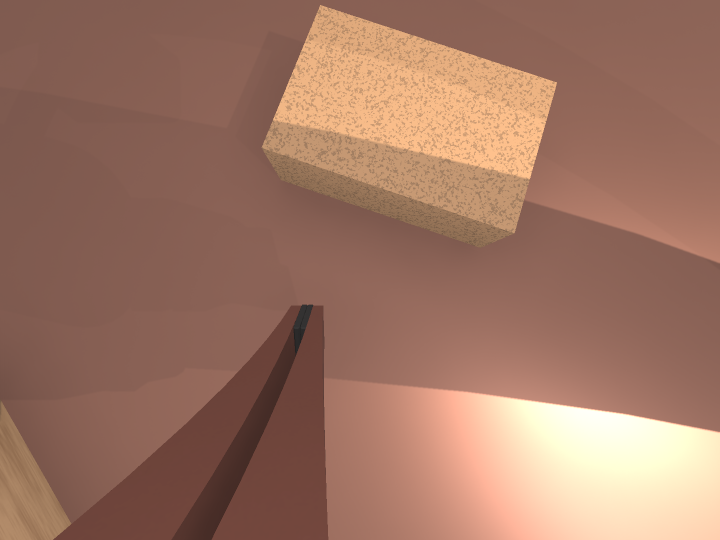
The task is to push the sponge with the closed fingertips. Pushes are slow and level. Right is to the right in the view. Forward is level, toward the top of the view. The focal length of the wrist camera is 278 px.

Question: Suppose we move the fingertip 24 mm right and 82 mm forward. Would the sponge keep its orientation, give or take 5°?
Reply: No

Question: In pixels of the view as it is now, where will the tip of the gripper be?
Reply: (366, 139)

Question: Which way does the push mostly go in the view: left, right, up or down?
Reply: up

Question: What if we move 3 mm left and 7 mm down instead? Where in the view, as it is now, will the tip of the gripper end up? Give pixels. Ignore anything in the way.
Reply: (305, 321)

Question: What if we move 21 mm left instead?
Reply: (258, 323)
